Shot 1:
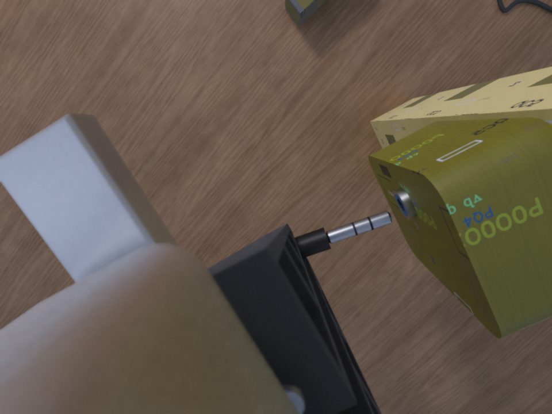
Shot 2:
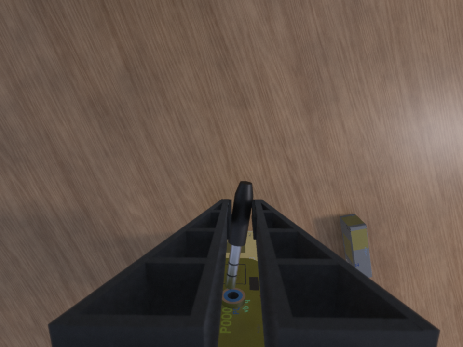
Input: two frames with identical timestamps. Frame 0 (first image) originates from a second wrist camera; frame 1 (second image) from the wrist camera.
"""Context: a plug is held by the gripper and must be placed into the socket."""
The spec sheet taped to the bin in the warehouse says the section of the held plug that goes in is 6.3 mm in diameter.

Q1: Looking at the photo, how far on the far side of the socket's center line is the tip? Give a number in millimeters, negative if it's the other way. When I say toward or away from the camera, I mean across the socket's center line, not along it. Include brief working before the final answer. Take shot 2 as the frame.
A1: Shot 2: tip at x=229, y=287, socket at x=233, y=295
Shot 1: tip at x=390, y=216, socket at x=401, y=205
Let g be the gap along the axis, d the offset away from shot 2's camera, and s the offset to the right in shot 2
s ≈ -2.0 mm
In shot 2 it looks 4.6 mm out along the axis: 0.8 g + 0.6 d = 4.6
In shot 1 it looks 6.5 mm out along the axis: 0.98 g + 0.17 d - 0.06 s = 6.5
Solving: g = 6.7 mm, d = -1.3 mm
Final answer: -1.3
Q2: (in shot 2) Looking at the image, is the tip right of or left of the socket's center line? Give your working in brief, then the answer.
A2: Tip at x=229, y=287, socket at x=233, y=295
Gap along the axis ≈ 6.7 mm
Pushed straight in, it lands at x=229, y=296
Its miss has a component of 3.3 px left
Scale that way ≈ 1.64 px/mm
Offset = 3.3 / 1.64 = 2.0 mm
Final answer: left
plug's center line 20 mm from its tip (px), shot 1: x=348, y=230
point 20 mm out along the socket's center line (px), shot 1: x=361, y=225
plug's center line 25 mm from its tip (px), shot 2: x=235, y=249
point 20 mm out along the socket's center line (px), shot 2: x=233, y=266
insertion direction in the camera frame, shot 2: [-0.01, 0.97, 0.24]
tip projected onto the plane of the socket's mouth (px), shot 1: x=404, y=209
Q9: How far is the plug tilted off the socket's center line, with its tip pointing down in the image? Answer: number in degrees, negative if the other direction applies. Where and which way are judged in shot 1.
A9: +7
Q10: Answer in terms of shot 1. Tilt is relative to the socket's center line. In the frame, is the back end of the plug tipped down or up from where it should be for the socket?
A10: up
